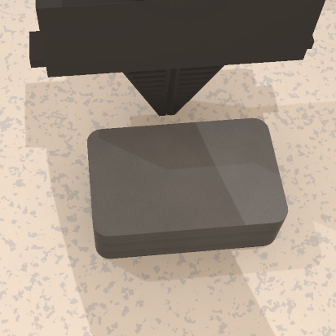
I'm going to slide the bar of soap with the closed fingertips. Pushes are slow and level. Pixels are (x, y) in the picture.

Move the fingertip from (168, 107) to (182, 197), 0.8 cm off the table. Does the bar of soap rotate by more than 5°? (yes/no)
no
